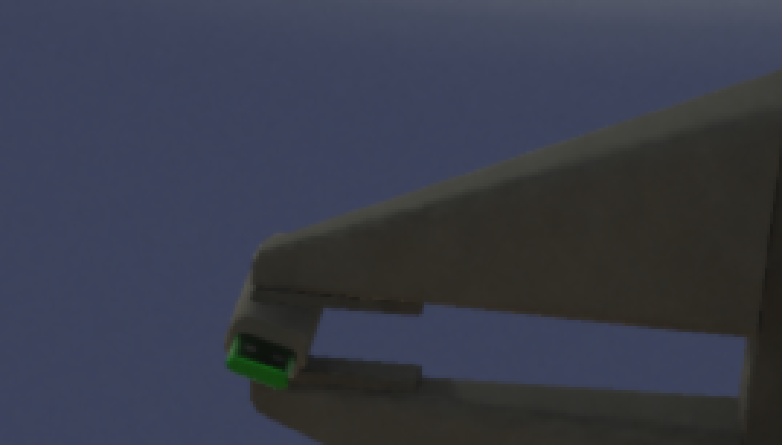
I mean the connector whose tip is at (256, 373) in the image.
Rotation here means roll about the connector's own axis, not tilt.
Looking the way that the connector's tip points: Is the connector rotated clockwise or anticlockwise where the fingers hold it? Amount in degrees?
anticlockwise, 16 deg
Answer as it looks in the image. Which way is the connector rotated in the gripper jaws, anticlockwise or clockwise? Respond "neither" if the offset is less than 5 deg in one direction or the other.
clockwise
